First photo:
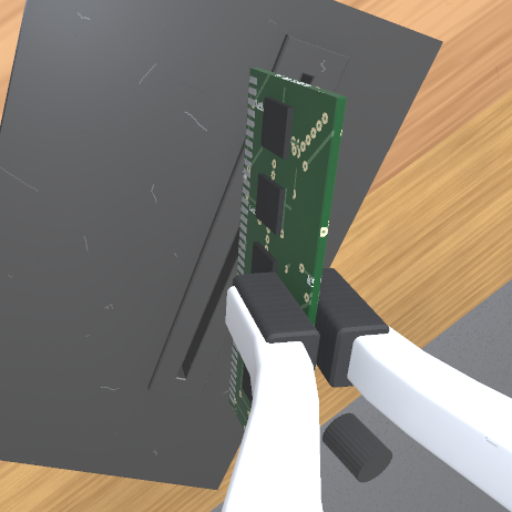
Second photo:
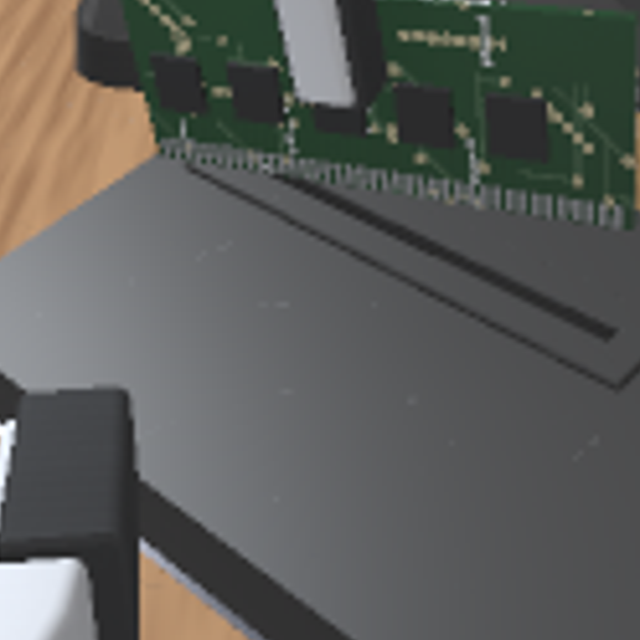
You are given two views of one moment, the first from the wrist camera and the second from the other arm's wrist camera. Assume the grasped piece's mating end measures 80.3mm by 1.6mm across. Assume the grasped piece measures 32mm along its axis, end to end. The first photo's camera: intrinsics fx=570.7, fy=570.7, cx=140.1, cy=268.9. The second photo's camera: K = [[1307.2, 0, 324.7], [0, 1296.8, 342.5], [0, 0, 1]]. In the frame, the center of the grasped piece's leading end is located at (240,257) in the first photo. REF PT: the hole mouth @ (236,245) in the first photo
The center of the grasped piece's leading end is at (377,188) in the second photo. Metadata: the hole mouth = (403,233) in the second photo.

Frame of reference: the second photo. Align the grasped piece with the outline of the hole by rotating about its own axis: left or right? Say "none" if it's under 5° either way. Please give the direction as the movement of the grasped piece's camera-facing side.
Left
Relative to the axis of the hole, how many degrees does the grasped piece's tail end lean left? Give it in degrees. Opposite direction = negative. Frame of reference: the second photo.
-2
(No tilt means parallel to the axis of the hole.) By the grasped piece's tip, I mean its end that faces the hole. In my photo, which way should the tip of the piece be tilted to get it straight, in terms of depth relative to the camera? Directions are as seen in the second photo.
Away from the camera
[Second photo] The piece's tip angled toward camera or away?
toward
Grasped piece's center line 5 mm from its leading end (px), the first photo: (249,267)
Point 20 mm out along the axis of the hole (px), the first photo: (262,286)
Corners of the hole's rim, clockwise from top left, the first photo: (300,78), (311,81), (186,376), (177,375)
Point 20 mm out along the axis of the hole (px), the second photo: (386,130)
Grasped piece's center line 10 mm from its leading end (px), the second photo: (370,131)
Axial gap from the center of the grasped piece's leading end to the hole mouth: 10.3 mm
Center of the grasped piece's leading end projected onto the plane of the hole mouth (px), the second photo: (386,239)
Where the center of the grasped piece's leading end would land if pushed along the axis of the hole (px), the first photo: (229,238)
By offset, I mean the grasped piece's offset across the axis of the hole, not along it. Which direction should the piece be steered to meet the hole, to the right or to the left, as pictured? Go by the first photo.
It should be steered to the right.
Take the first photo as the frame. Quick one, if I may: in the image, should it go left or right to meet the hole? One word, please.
right
